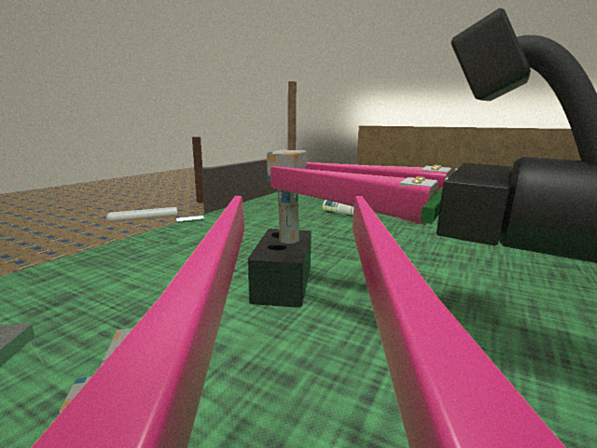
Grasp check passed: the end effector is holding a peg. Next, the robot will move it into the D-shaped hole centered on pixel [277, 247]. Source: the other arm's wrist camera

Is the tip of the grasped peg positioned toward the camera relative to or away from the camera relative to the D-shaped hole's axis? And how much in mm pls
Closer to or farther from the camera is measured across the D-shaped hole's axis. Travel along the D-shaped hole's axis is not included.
Unclear from this view: probably between 13.0 mm toward and 2.0 mm toward. A closer look or another angle would help.
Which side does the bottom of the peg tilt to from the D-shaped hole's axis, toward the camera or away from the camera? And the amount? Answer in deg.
0.8° away
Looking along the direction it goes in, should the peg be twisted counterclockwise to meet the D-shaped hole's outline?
Yes.
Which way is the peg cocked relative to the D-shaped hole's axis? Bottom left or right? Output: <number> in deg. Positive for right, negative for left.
+1.7
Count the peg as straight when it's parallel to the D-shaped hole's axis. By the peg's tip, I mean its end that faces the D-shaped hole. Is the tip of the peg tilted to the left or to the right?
The tip is tilted to the right.
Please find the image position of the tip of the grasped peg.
(289, 241)
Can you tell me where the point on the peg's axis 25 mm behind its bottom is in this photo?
(288, 211)
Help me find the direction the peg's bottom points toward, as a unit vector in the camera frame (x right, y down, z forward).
[0.02, 0.96, 0.29]
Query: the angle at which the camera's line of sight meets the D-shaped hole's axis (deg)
69.9
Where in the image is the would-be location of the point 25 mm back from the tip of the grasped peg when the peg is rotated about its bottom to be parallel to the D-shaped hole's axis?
(289, 211)
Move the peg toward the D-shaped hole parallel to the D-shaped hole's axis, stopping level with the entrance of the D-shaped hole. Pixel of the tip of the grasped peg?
(289, 251)
